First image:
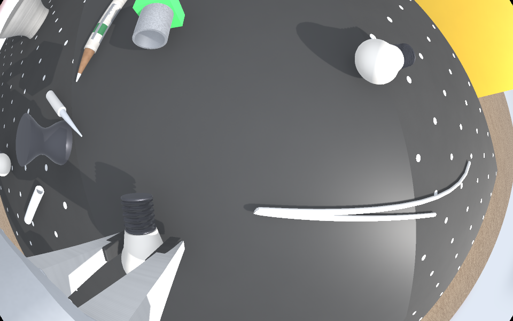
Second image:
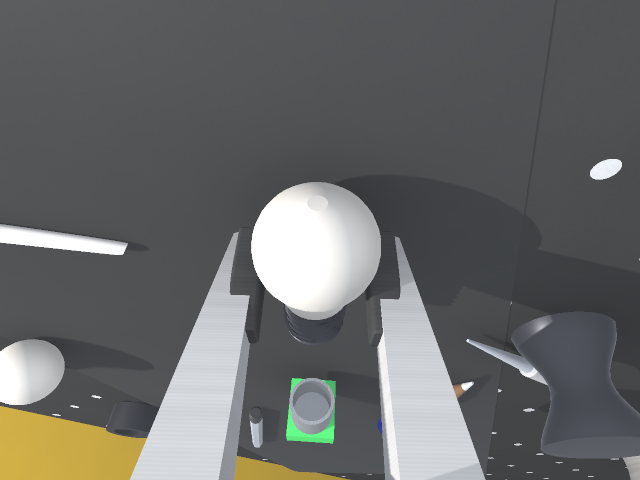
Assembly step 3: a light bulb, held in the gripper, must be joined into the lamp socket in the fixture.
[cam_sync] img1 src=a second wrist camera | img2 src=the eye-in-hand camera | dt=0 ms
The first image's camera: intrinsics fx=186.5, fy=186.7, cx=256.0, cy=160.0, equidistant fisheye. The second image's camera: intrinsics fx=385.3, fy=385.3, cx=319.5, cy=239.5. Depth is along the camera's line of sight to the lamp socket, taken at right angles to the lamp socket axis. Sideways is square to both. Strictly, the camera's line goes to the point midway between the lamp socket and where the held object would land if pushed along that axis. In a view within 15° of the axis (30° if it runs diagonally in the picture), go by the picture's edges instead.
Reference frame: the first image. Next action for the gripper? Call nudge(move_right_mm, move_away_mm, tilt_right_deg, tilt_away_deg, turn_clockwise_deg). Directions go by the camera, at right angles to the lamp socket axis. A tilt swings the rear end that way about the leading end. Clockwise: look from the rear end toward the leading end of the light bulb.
nudge(0.2, 0.1, 0, 0, 0)
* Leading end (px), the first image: (136, 195)
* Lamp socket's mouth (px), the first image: (149, 39)
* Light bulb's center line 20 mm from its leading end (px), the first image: (141, 234)
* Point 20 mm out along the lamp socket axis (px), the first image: (142, 71)
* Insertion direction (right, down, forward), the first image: [-0.01, -1.00, -0.01]
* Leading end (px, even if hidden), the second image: (314, 319)
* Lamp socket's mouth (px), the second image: (311, 400)
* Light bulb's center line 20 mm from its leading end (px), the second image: (315, 283)
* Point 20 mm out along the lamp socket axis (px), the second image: (312, 386)
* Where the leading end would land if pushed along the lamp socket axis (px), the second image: (312, 400)
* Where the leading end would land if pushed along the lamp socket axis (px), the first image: (149, 39)
